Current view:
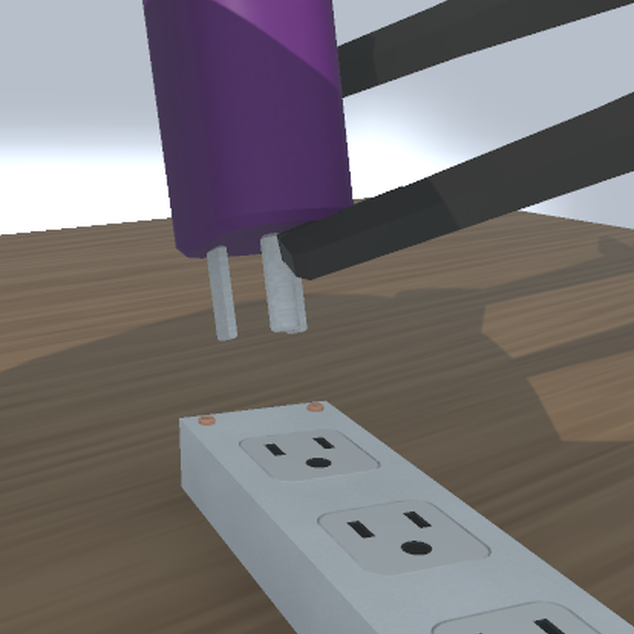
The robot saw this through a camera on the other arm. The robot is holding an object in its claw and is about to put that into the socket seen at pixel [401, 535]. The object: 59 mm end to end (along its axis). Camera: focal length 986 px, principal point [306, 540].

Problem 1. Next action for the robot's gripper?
Swing the object's back end 9 degrees to the right and 17 degrees nearer to the camera, pivoting on its leading end. Shift the object 24.7 mm to the right and 11.2 mm further from the camera. Then push it straight in.
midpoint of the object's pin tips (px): [273, 333]
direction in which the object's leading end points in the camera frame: [0.12, 0.98, 0.17]
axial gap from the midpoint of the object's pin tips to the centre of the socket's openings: 41.9 mm
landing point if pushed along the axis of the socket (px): [271, 556]
